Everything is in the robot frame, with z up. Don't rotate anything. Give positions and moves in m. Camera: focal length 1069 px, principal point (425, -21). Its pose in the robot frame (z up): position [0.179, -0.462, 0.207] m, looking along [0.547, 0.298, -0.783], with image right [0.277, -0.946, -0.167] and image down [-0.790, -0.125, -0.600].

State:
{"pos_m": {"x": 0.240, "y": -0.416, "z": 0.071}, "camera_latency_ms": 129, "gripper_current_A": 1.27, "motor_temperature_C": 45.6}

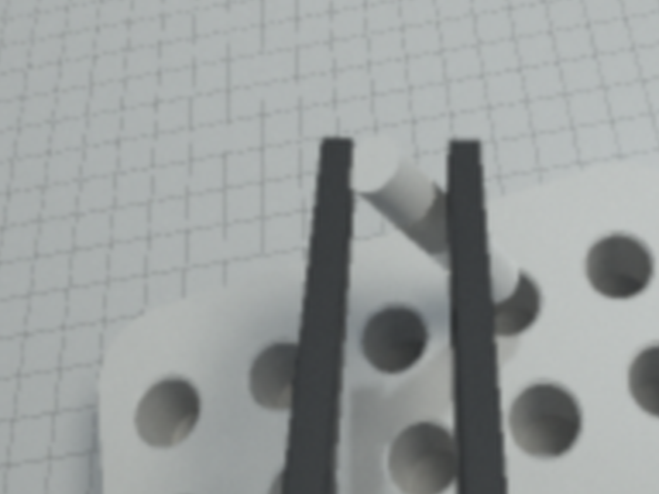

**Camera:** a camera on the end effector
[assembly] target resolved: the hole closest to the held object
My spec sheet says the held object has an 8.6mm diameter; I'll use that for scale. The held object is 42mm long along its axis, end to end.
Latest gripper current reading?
1.27 A

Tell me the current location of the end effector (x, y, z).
{"x": 0.240, "y": -0.416, "z": 0.071}

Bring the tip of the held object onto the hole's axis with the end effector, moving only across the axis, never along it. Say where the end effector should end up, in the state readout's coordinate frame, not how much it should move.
{"x": 0.241, "y": -0.416, "z": 0.071}
